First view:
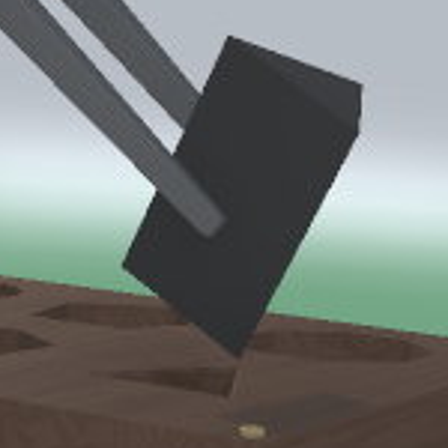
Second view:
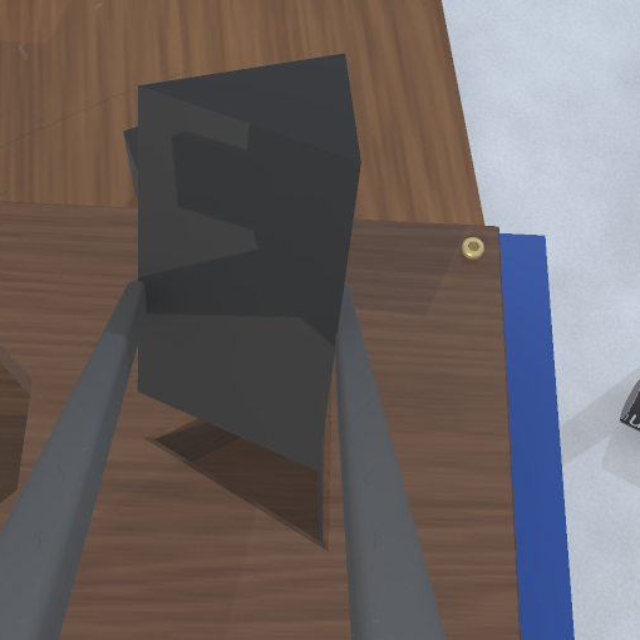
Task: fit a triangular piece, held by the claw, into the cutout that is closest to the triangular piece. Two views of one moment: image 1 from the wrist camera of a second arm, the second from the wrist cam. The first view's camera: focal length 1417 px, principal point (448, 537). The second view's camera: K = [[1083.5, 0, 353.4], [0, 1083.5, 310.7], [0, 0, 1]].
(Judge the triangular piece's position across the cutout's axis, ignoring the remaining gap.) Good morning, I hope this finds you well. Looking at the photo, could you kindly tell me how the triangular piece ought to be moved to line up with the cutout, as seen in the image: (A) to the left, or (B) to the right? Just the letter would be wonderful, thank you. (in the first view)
A
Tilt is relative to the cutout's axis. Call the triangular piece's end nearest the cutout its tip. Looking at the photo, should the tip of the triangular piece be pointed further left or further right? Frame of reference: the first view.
It should be pointed further right.
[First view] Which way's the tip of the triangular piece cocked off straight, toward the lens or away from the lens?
Away
